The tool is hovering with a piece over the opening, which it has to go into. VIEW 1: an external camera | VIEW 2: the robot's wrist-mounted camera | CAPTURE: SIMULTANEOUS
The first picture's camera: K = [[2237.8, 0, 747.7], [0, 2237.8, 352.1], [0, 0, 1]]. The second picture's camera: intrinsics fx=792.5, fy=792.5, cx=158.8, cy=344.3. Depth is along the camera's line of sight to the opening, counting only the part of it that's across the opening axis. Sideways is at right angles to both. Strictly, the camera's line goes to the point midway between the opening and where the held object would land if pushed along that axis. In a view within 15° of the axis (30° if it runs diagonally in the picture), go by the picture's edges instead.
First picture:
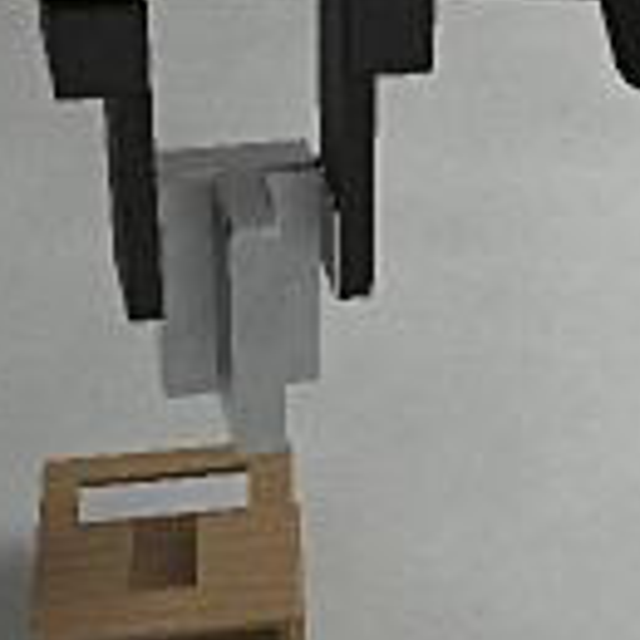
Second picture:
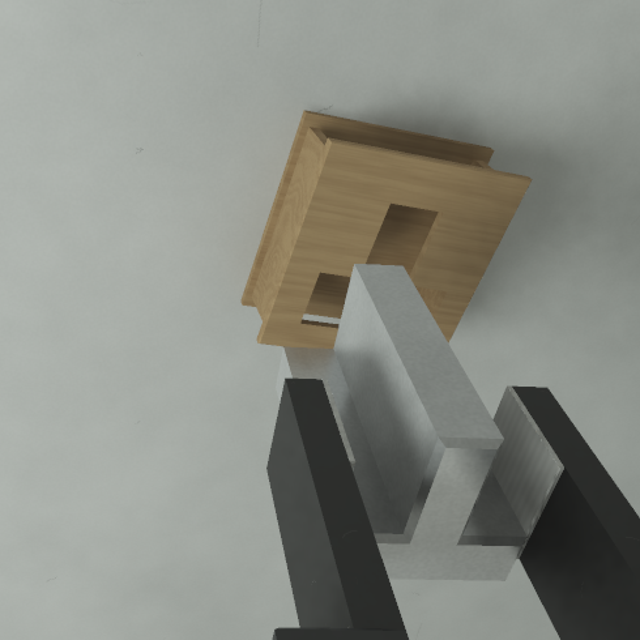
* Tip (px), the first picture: (247, 408)
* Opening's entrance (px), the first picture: (163, 529)
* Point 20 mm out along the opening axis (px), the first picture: (151, 465)
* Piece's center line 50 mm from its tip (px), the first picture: (242, 220)
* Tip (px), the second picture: (360, 327)
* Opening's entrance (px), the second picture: (389, 272)
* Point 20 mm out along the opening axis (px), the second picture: (417, 310)
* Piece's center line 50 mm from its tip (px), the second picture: (427, 481)
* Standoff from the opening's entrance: 36.0 mm
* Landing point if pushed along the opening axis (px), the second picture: (315, 254)
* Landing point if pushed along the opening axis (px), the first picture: (264, 525)
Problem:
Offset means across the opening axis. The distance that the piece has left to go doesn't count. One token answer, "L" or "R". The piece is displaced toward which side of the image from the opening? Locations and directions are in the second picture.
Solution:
L
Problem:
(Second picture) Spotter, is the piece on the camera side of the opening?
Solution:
Yes
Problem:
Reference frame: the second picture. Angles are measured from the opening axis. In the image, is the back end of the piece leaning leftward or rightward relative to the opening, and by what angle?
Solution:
Leftward, 4.6°
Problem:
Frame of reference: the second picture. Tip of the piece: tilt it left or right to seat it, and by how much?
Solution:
Left by 4.6°
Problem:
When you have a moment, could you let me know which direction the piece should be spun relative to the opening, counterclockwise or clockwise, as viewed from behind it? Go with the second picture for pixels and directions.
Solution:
Clockwise
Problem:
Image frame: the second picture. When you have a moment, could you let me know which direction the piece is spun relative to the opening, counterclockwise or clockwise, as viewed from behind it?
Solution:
Counterclockwise
